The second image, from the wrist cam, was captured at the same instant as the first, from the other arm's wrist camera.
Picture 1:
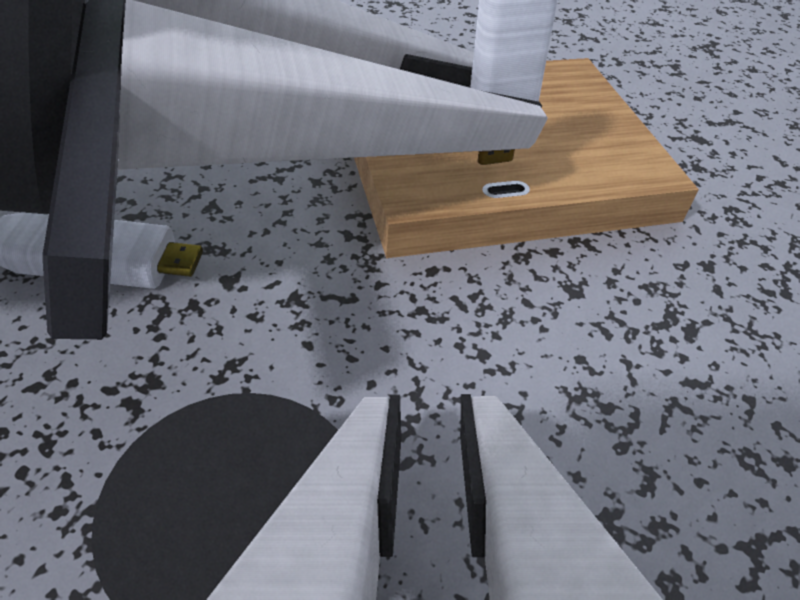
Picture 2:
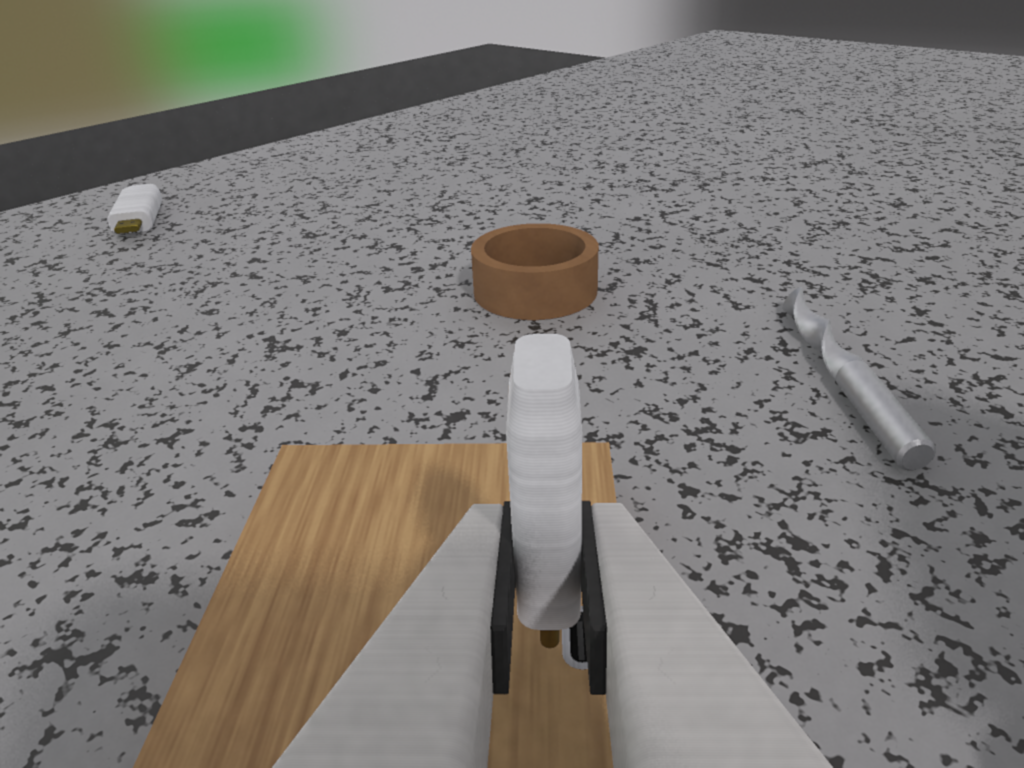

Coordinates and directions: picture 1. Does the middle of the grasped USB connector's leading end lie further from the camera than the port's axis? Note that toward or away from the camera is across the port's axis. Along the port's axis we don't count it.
Yes

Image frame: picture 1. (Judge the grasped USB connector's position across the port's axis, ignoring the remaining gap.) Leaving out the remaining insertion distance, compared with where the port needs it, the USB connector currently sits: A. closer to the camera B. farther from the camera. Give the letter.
B
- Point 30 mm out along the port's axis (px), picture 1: (534, 65)
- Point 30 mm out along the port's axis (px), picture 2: (584, 463)
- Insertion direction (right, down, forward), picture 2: [0.03, 0.84, 0.53]
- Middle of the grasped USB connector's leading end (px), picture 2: (549, 623)
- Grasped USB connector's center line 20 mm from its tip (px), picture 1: (507, 78)
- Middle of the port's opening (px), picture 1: (506, 189)

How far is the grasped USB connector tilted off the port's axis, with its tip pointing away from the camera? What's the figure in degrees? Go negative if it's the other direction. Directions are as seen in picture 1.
1

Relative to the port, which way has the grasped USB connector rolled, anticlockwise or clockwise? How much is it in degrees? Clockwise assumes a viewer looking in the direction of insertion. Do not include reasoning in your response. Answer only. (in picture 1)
0°
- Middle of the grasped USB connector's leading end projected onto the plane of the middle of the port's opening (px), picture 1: (491, 178)

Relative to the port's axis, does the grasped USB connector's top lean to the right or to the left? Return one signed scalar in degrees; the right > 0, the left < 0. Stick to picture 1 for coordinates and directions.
-3
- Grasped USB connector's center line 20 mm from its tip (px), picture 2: (546, 514)
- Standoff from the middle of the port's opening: 5 mm
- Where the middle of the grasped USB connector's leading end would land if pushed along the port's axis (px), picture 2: (549, 648)
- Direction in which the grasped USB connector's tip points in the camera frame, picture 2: [0.05, 0.82, 0.58]
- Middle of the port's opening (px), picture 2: (580, 636)
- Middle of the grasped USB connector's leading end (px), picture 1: (495, 160)

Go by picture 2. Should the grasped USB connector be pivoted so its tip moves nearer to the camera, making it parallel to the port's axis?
Yes

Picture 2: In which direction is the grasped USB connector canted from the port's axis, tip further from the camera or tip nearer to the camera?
Further
